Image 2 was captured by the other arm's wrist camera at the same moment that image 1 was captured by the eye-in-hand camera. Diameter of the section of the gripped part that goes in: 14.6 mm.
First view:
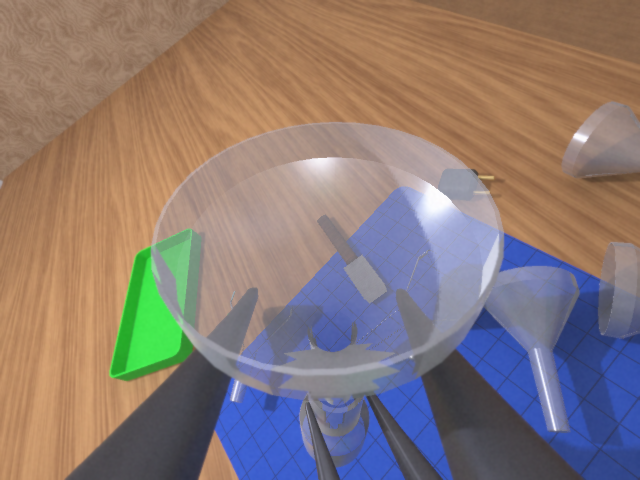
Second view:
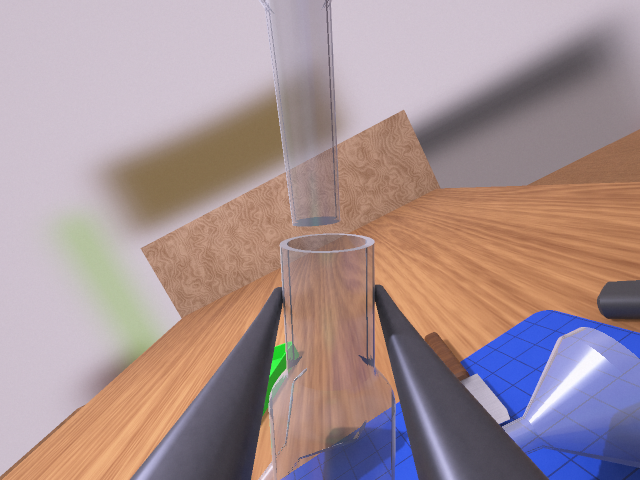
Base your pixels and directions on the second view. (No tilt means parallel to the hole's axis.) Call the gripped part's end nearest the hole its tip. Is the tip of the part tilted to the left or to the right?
The tip is tilted to the right.
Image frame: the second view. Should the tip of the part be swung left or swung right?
It should be swung left.
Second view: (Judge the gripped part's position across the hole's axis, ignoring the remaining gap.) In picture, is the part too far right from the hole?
No
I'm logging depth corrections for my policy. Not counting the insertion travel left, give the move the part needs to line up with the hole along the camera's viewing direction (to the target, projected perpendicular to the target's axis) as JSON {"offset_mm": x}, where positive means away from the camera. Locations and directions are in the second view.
{"offset_mm": 5}
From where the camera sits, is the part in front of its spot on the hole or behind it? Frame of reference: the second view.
in front
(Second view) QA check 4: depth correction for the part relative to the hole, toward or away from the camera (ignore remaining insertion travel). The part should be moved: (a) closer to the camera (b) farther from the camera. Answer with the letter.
b
